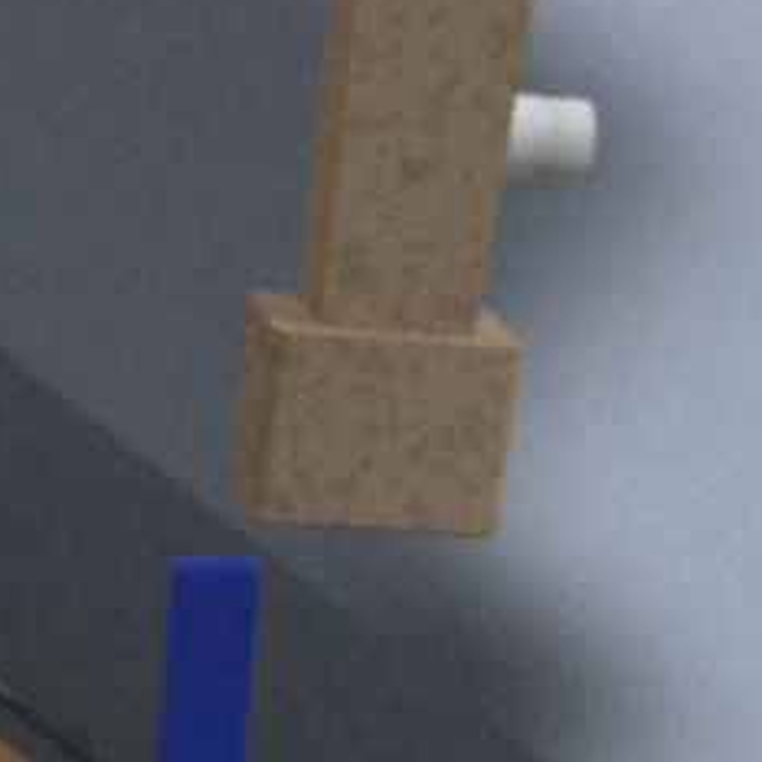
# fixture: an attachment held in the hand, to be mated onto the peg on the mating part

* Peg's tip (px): (216, 558)
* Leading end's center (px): (357, 503)
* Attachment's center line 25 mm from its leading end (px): (415, 87)
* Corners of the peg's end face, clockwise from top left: (171, 552), (259, 556), (261, 565), (172, 561)
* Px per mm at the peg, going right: 16.9
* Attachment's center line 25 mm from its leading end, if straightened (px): (403, 87)
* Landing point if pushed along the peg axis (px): (354, 533)

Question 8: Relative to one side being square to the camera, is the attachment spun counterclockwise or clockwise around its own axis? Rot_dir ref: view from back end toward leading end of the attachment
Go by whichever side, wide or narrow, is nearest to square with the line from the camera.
Counterclockwise

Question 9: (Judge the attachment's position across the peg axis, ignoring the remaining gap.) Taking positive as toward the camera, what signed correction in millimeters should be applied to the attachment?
+7.0 mm

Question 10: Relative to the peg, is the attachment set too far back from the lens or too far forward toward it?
Too far back from the lens, 7.0 mm.

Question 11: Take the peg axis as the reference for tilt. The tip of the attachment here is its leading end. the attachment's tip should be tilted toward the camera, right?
no

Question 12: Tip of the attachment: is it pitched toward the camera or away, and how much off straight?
Toward, 1.6°

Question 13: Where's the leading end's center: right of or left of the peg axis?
Right

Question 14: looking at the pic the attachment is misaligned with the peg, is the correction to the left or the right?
to the left
